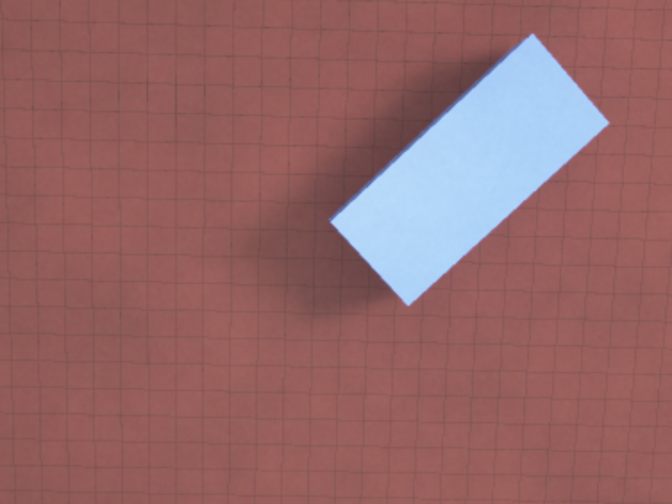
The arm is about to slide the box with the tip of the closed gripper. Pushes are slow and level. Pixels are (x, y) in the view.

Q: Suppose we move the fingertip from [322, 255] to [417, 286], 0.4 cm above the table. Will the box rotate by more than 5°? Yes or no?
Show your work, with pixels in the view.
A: In the view, it goes mostly right.
The center of mass is at [461, 173]. Projected to the push's height, it's at [456, 174].
The push's line passes below the center of mass.
Pushing right, below the center of mass, turns it counterclockwise.
Answer: Yes
